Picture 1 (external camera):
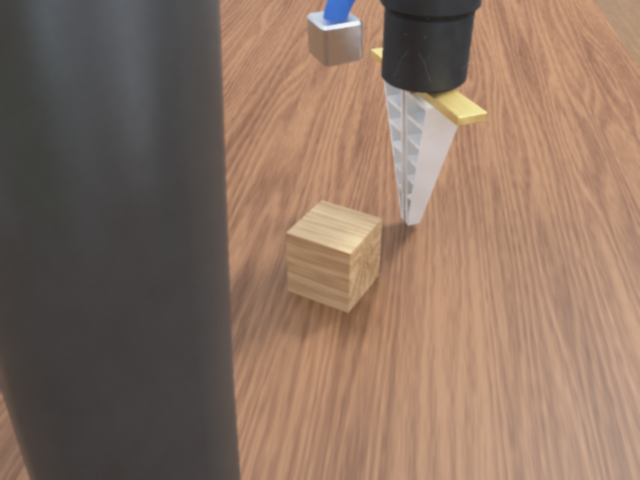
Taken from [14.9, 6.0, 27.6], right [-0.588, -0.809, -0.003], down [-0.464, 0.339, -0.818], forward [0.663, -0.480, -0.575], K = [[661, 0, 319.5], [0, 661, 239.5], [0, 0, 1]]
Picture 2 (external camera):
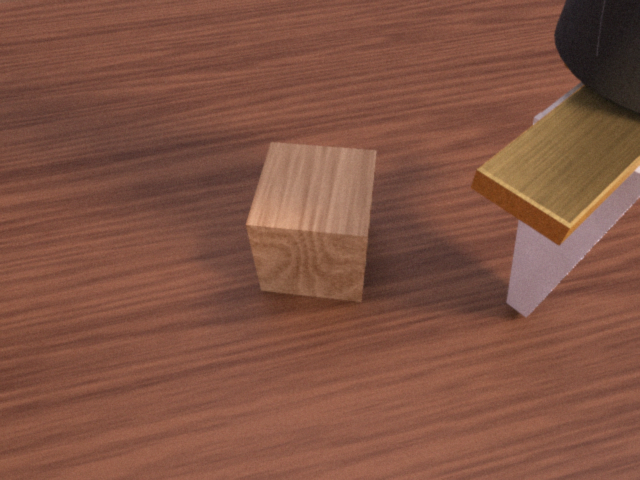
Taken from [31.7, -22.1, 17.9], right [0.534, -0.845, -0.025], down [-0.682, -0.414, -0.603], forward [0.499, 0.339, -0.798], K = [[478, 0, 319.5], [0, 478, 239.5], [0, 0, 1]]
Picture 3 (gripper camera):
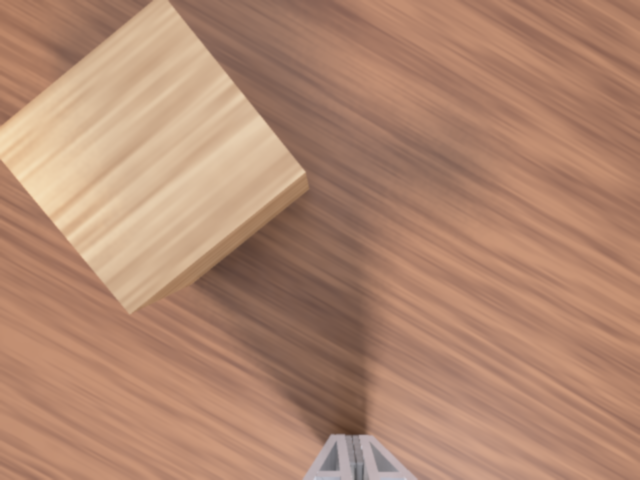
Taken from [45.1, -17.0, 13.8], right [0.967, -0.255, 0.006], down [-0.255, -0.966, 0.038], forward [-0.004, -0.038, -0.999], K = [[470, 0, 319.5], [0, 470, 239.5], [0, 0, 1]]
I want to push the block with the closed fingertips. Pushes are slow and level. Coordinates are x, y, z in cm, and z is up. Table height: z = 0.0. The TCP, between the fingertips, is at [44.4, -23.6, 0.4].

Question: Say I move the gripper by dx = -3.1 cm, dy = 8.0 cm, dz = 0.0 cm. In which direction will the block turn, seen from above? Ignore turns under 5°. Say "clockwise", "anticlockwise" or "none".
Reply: clockwise

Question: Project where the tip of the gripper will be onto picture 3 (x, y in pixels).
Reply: [176, 210]

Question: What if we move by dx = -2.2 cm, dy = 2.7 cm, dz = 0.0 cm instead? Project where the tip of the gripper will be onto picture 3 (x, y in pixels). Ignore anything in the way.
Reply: [253, 382]
